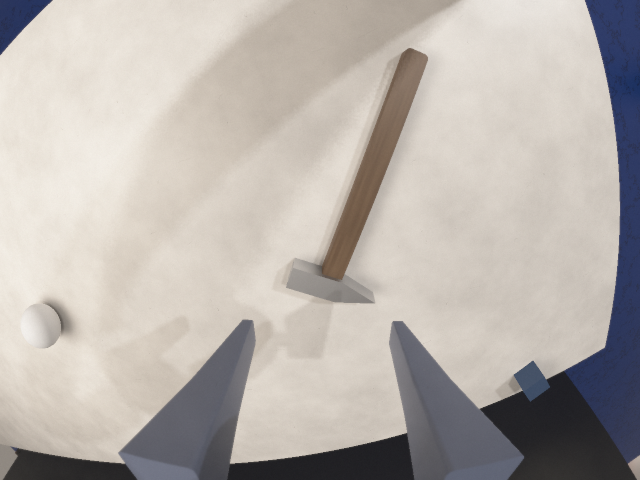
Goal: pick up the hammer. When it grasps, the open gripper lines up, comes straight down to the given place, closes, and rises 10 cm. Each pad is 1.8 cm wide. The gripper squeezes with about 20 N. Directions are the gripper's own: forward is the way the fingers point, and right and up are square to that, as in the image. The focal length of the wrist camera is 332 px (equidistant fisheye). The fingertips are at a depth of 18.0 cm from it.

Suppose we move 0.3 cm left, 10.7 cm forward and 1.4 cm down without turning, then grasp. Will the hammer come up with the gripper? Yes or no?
Yes

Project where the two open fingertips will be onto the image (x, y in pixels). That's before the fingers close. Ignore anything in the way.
(274, 268) and (363, 269)

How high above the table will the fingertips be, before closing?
0.8 cm

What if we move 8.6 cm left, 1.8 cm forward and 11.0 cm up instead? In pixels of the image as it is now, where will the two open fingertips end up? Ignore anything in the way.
(108, 138) and (230, 126)

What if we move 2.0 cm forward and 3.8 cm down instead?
(265, 356) and (379, 357)
